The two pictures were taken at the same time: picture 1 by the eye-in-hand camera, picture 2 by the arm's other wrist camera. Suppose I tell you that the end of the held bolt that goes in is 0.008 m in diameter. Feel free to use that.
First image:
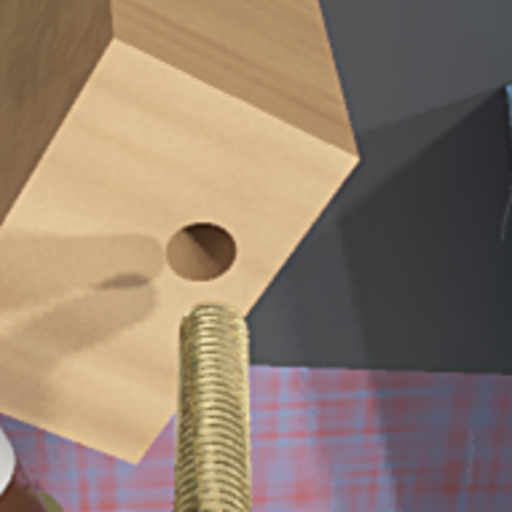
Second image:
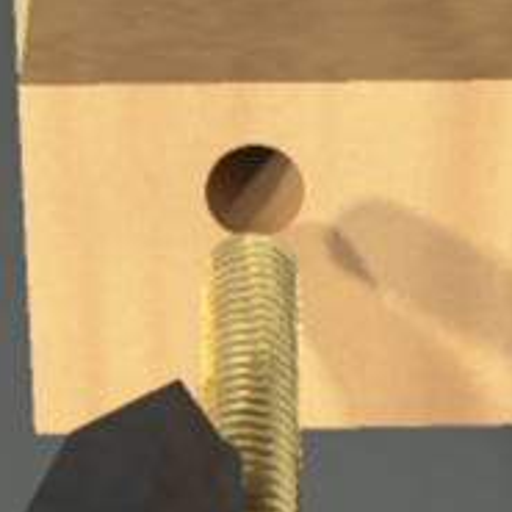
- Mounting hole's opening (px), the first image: (201, 252)
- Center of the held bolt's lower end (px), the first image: (212, 328)
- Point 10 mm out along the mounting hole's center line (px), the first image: (207, 301)
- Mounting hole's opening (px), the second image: (254, 191)
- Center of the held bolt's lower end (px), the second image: (251, 272)
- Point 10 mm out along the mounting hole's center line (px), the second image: (260, 234)
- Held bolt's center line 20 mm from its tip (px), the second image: (247, 405)
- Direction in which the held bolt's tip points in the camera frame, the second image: [0.00, -0.60, 0.80]
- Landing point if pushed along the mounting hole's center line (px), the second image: (242, 197)
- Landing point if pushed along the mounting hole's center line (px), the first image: (201, 244)

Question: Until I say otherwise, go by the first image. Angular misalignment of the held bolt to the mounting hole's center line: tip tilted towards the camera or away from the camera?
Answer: Away

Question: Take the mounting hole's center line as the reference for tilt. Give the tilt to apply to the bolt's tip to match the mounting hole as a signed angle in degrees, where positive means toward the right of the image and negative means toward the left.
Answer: -4°

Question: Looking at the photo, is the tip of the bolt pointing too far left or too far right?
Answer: It's pointing too far right.

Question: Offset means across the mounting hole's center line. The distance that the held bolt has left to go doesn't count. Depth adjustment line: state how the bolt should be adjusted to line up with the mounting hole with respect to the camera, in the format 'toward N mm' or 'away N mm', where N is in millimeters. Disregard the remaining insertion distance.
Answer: away 1.2 mm

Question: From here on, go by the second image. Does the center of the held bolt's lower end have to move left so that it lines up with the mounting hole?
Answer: No
